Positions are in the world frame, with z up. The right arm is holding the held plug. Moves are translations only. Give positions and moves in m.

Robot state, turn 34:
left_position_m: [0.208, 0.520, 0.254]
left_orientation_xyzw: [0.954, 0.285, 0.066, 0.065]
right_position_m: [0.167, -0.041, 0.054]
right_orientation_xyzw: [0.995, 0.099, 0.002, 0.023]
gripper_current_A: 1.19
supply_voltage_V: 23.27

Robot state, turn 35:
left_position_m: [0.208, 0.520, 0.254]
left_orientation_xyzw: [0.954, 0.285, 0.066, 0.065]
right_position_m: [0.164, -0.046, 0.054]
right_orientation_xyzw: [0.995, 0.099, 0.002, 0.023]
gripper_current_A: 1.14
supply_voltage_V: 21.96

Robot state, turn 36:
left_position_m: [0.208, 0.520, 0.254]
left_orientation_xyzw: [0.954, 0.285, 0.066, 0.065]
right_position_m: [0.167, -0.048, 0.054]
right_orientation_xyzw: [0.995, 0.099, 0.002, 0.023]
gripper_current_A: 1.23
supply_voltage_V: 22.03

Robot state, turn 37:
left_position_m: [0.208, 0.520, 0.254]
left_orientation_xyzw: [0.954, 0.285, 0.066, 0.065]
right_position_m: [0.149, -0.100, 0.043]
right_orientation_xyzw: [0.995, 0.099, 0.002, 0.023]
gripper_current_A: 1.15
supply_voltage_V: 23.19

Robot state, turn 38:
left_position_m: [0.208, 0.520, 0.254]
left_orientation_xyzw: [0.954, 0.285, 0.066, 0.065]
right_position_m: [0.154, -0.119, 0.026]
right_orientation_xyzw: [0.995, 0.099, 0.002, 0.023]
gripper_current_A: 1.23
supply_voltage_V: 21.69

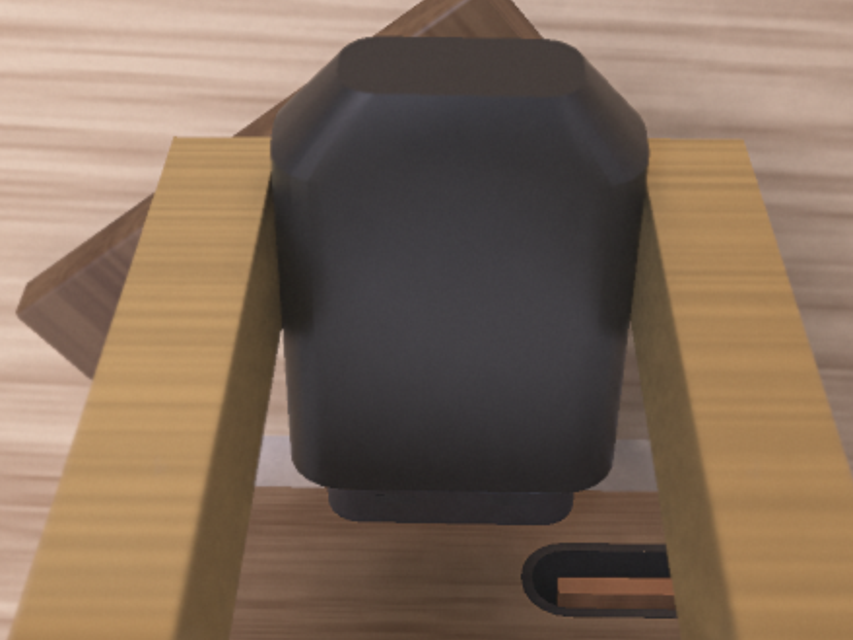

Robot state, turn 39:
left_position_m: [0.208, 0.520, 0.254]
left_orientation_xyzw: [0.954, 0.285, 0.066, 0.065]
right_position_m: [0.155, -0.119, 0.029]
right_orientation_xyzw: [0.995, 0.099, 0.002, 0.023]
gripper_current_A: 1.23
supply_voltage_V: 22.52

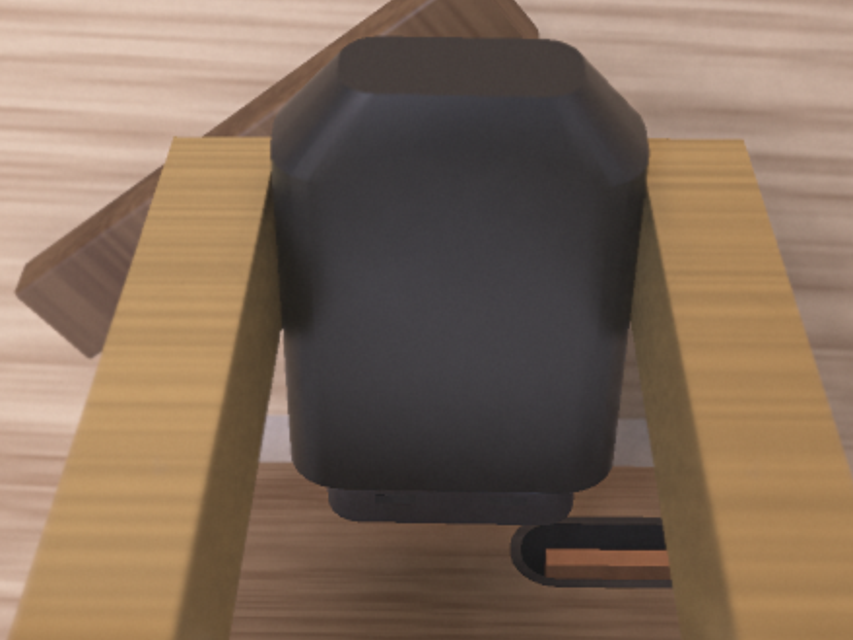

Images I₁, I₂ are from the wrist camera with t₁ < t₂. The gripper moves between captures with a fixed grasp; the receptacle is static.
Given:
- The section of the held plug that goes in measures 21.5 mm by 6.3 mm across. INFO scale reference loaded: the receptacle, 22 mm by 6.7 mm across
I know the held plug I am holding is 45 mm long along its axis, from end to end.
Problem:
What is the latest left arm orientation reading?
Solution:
[0.954, 0.285, 0.066, 0.065]
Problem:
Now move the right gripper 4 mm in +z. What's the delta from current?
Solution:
[0.000, 0.000, 0.004]
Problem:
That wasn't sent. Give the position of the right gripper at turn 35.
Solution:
[0.164, -0.046, 0.054]
